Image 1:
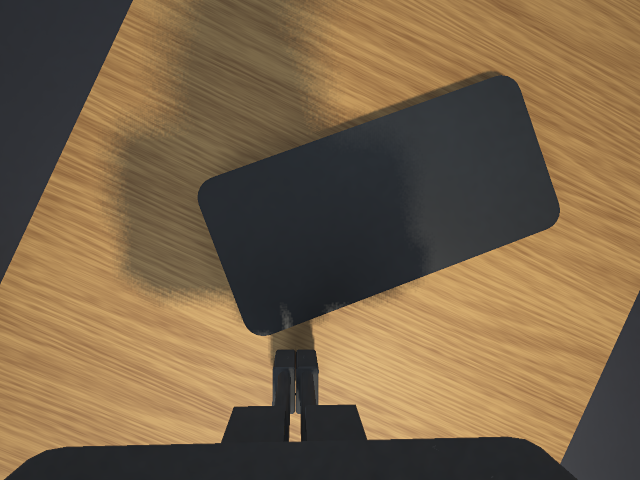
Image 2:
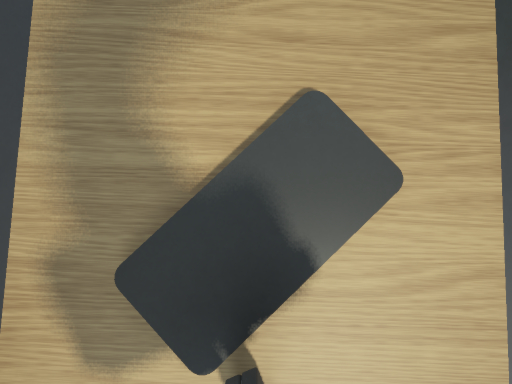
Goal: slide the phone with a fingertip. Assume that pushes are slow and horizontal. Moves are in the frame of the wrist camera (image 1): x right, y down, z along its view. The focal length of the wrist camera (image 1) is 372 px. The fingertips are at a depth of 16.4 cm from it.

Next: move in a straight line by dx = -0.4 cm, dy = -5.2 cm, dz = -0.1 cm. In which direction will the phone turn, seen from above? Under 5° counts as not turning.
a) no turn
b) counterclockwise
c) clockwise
c

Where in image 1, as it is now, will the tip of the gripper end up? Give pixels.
(285, 252)

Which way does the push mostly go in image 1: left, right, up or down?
up

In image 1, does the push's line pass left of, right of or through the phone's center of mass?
Left of it

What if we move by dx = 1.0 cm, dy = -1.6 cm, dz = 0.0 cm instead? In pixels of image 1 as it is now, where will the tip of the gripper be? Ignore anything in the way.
(318, 332)

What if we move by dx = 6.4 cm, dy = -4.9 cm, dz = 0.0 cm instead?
(441, 258)
